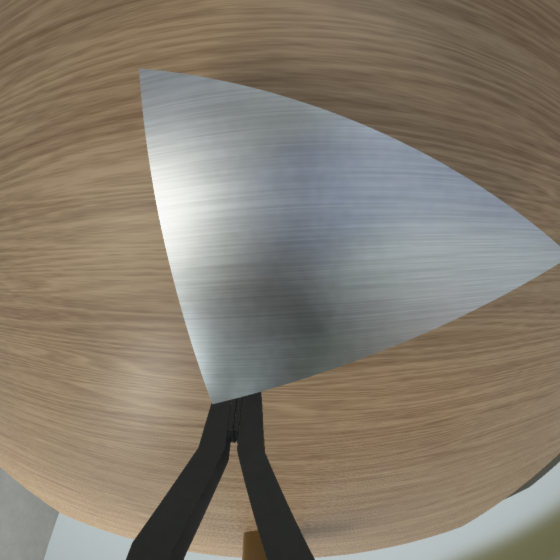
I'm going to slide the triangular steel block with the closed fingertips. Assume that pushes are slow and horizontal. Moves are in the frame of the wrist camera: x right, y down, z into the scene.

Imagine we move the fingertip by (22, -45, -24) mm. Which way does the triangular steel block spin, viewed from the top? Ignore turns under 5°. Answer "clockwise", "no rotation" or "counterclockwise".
clockwise

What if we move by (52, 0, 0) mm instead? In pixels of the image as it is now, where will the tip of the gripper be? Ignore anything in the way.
(372, 392)

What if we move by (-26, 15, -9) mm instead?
(172, 435)

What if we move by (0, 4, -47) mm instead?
(215, 480)
